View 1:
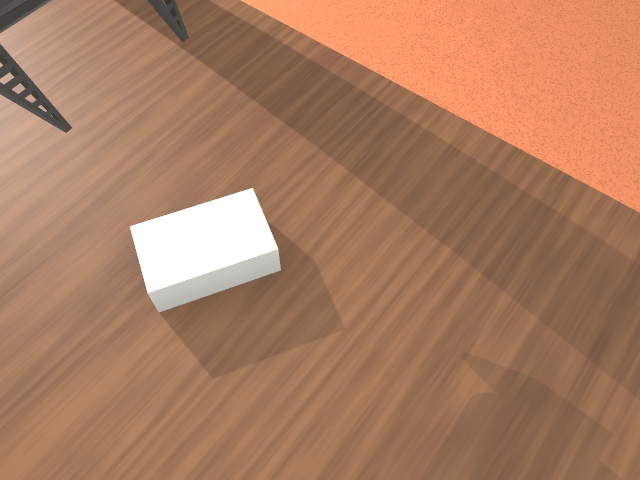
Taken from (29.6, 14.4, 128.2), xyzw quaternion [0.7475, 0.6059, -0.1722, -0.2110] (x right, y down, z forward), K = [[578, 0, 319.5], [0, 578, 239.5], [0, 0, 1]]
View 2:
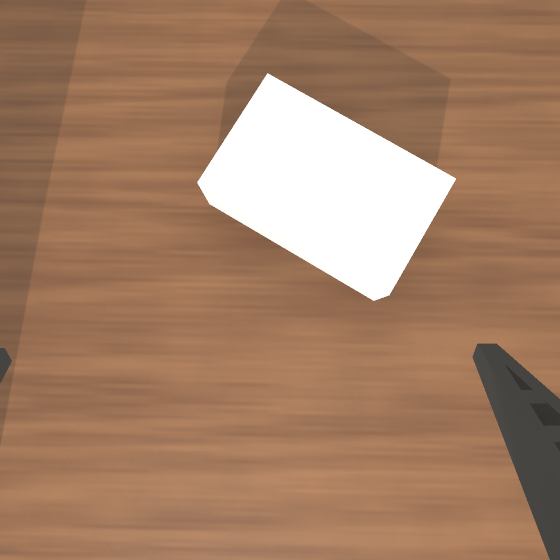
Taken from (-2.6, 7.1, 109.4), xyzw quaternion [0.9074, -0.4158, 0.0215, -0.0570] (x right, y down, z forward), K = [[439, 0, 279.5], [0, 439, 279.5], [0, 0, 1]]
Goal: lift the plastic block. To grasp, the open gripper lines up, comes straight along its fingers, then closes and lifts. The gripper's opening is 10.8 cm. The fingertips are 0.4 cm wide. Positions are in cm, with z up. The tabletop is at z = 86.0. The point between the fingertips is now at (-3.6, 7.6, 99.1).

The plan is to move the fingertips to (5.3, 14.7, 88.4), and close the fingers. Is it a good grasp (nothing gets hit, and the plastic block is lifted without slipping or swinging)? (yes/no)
no

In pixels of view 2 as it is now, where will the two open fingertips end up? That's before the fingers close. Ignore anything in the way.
(164, 116) and (377, 113)

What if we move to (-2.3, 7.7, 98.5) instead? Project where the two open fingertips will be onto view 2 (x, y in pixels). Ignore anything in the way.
(55, 311) and (490, 307)

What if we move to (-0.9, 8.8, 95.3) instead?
(110, 261) and (442, 258)

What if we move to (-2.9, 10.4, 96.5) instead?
(10, 271) and (374, 267)

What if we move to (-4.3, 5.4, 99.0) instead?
(55, 442) and (528, 439)
